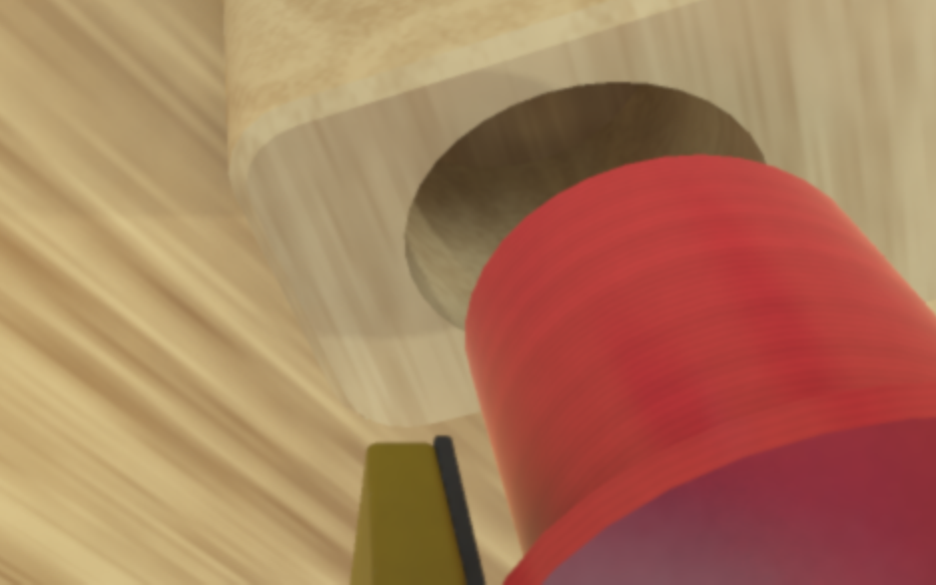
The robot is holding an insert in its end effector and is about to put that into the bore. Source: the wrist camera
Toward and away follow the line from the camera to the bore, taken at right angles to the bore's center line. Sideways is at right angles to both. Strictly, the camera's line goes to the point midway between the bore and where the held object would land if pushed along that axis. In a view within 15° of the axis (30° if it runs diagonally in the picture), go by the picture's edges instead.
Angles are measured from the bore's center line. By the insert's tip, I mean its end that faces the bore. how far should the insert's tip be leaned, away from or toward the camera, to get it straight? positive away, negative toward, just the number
-6°

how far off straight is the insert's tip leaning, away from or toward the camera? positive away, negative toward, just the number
+6°

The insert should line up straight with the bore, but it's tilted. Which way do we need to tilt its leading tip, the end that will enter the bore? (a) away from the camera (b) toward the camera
b

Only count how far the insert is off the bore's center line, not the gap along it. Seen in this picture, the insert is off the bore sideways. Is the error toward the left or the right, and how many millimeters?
Toward the right, 3 mm
